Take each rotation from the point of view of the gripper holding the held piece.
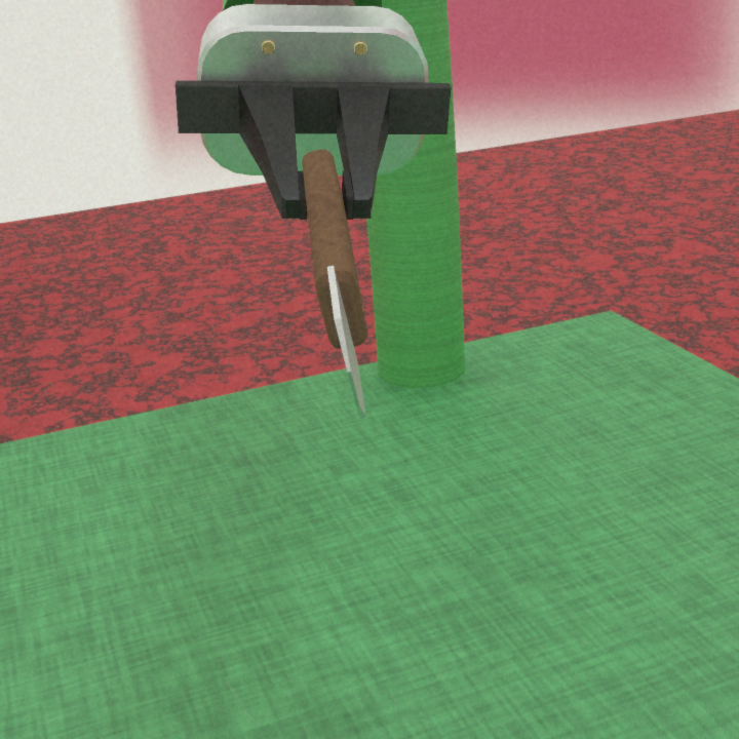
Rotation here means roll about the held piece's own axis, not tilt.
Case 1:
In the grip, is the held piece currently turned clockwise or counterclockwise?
Clockwise
